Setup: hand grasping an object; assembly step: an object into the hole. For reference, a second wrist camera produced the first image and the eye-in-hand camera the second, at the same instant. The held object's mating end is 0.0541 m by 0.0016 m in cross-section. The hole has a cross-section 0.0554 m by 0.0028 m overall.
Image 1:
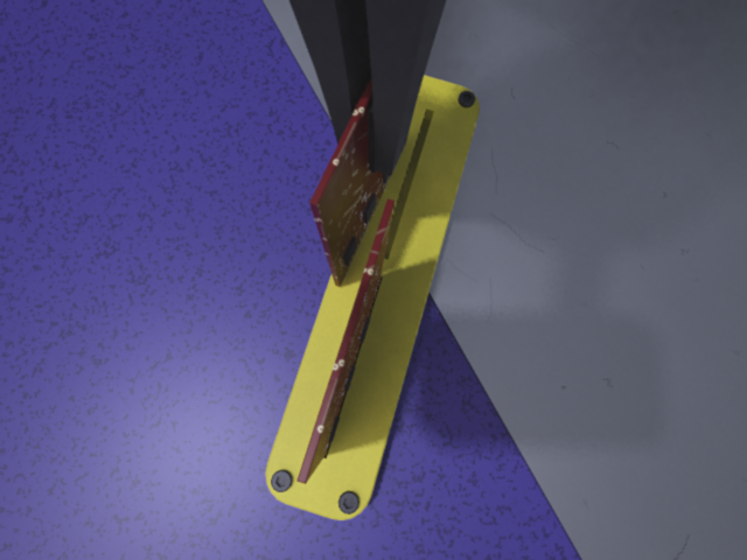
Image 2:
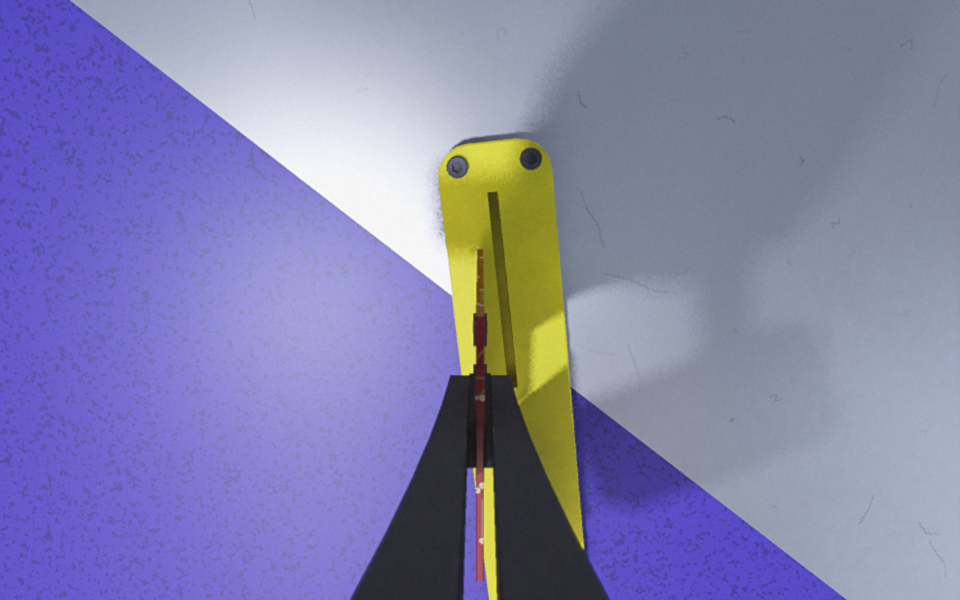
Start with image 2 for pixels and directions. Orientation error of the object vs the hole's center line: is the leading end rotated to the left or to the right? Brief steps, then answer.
Leading end at [479, 345]
50 mm back along its center line: [479, 422]
If it were straight, that would be at [487, 416]
The difference has a component of 8.2 px to the left
At about 4.84 px/mm, that's 8.2 / 4.84 = 1.7 mm
Its tail end leans asin(1.7 / 50) = 2° that way, so its leading end points to the right
Final answer: right

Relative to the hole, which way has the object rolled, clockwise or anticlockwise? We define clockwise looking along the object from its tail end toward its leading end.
clockwise

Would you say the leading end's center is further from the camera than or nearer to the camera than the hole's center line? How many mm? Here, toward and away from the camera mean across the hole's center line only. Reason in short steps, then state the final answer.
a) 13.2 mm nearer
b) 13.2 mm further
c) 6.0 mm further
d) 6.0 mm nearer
Image 2: leading end at [479, 345], hole at [503, 293]
Image 1: leading end at [372, 210], hole at [408, 180]
Let g be the gap along the axis, d the offset away from image 2's camera, and s the offset to the right in image 2
s ≈ -8.8 mm
In image 2 it looks 12.1 mm out along the axis: 0.23 g + 0.97 d + 0.1 s = 12.1
In image 1 it looks -11.4 mm out along the axis: 0.45 g - 0.89 d = -11.4
Solving: g = 0.8 mm, d = 13.2 mm
Final answer: b

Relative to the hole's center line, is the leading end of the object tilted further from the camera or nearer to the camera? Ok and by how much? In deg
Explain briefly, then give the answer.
If it were straight, the object would be seen about 17° from end-on
It's seen about 19° from end-on
Its tail end leans 19 - 17 = 2° further from the camera, so its leading end points nearer to the camera
Final answer: 2° nearer

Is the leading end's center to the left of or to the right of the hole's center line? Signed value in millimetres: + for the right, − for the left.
-8.8
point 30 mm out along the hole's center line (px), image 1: [419, 130]
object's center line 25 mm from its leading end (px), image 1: [372, 175]
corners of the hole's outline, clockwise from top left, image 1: [426, 108], [434, 111], [388, 259], [379, 257]
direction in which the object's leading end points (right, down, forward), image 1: [0.00, 0.25, 0.97]
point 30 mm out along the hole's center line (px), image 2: [511, 322]
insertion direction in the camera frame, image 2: [-0.03, -0.23, 0.97]
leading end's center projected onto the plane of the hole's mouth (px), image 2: [479, 344]
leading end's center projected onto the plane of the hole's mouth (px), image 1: [372, 211]
